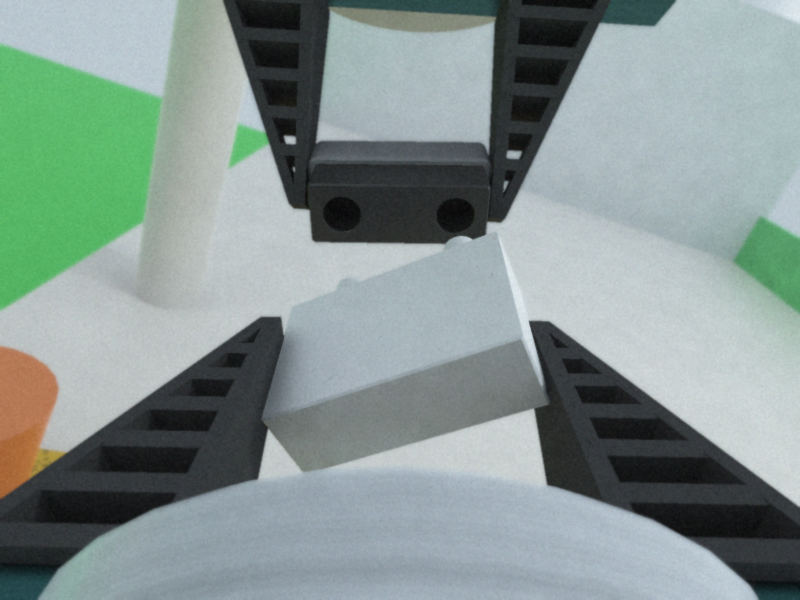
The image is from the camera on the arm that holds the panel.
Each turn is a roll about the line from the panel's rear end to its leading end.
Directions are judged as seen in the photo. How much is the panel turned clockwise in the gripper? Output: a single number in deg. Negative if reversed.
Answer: -24
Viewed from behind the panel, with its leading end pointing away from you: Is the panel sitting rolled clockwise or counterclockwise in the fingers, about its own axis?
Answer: Counterclockwise
